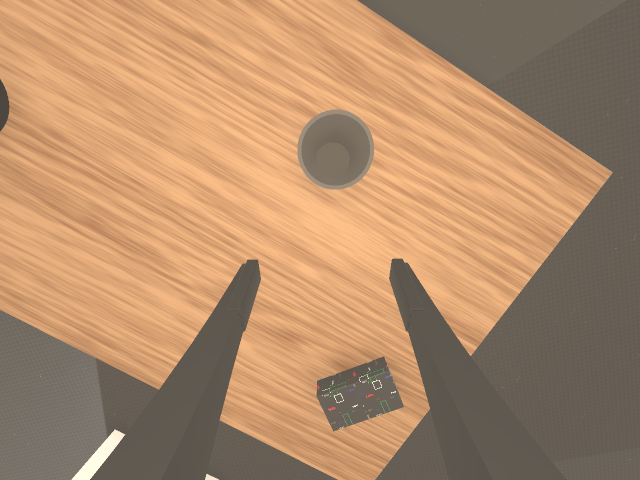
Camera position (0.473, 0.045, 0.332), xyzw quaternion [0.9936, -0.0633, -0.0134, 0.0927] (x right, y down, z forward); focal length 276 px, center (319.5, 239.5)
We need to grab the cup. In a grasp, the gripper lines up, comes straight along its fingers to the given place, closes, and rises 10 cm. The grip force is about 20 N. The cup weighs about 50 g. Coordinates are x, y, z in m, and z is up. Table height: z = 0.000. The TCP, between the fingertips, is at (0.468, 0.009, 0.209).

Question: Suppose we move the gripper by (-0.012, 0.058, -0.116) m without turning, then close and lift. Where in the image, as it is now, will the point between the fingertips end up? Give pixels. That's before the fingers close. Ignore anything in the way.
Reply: (301, 164)

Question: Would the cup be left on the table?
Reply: Yes

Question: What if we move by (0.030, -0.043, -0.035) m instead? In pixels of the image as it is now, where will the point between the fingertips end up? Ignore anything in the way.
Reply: (382, 314)

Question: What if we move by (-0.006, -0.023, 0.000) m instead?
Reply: (318, 317)

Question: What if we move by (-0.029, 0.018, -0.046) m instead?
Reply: (274, 224)

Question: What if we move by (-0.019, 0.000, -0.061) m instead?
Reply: (296, 246)

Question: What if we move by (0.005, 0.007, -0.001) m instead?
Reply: (334, 253)

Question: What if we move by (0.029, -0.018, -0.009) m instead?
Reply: (386, 292)

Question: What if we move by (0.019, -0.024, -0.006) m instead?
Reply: (369, 307)

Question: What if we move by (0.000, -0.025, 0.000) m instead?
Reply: (331, 318)
